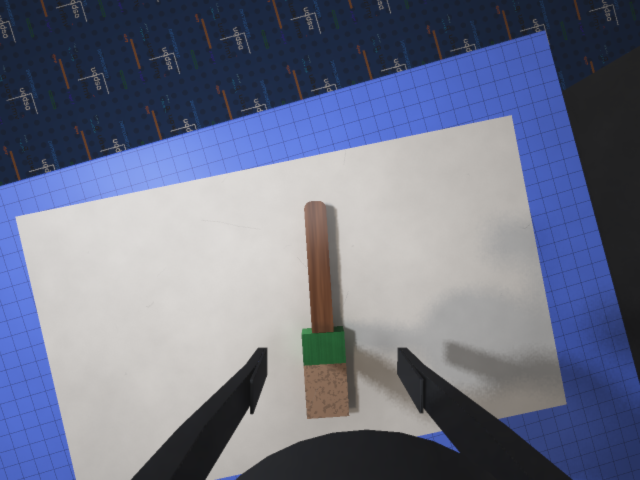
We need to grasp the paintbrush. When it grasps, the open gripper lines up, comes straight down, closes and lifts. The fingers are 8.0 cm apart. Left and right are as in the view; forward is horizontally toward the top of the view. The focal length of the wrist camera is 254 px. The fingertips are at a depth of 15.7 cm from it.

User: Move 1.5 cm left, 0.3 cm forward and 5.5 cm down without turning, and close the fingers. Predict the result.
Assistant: It's held firmly, and lifts cleanly.

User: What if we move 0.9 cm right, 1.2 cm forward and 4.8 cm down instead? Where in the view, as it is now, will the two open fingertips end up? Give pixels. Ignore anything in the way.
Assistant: [290, 316] and [389, 316]

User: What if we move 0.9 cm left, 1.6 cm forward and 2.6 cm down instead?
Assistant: [262, 321] and [373, 321]

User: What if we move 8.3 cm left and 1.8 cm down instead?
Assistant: [151, 348] and [268, 348]

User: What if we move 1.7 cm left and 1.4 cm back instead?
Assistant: [239, 384] and [369, 383]

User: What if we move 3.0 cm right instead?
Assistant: [316, 360] and [444, 360]

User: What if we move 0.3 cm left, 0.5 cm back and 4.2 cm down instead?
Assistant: [273, 340] and [375, 340]

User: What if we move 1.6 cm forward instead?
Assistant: [267, 335] and [397, 335]
